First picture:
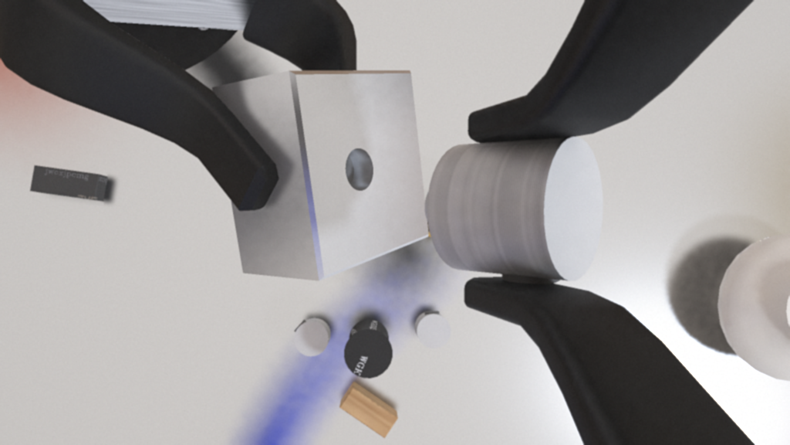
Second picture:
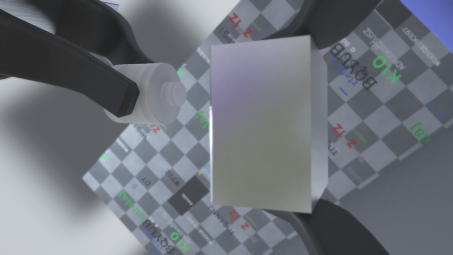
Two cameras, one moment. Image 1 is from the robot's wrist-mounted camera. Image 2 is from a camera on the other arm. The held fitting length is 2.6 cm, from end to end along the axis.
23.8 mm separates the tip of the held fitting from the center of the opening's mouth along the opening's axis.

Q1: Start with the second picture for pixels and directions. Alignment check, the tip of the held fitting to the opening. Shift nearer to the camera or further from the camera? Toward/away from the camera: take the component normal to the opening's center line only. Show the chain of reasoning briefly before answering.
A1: The second picture: tip at [180, 94], opening at [237, 111]
The first picture: tip at [438, 206], opening at [359, 169]
Let g be the gap along the axis, d the offset away from the second picture's camera, and s the offset downward in the second picture
s ≈ -6.5 mm
In the second picture it looks 19.9 mm out along the axis: 0.94 g - 0.34 d - 0.01 s = 19.9
In the first picture it looks 7.6 mm across the axis (down is positive): 1.0 d - 0.02 s = 7.6
Solving: g = 23.8 mm, d = 7.5 mm
Answer: Nearer

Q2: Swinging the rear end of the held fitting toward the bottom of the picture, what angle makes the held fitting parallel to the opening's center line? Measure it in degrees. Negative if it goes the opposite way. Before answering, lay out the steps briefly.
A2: Tip at [180, 94]
10 mm back along its center line: [156, 94]
If it were straight, that would be at [156, 95]
The difference has a component of 1.3 px toward the top of the picture
At about 2.75 px/mm, that's 1.3 / 2.75 = 0.5 mm
Its rear end leans asin(0.5 / 10) = 3° that way, so its tip points toward the bottom of the picture
Answer: 3

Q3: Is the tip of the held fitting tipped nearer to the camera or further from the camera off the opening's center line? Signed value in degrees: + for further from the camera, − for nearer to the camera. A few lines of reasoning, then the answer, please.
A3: Tip at [180, 94]
10 mm back along its center line: [156, 94]
If it were straight, that would be at [156, 95]
The difference has a component of 0.2 px further from the camera
At about 1.55 px/mm, that's 0.2 / 1.55 = 0.1 mm
Its rear end leans asin(0.1 / 10) = 1° that way, so its tip points nearer to the camera
Answer: -1
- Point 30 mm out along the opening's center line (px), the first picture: [483, 162]
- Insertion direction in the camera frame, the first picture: [-0.79, -0.01, 0.61]
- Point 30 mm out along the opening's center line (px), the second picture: [154, 113]
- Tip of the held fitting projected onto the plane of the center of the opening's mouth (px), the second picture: [244, 91]
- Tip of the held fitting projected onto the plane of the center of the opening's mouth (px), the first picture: [342, 207]

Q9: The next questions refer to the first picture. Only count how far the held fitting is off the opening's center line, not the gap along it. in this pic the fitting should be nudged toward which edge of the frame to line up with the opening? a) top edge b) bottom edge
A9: a

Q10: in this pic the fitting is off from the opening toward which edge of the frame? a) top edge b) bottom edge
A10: b
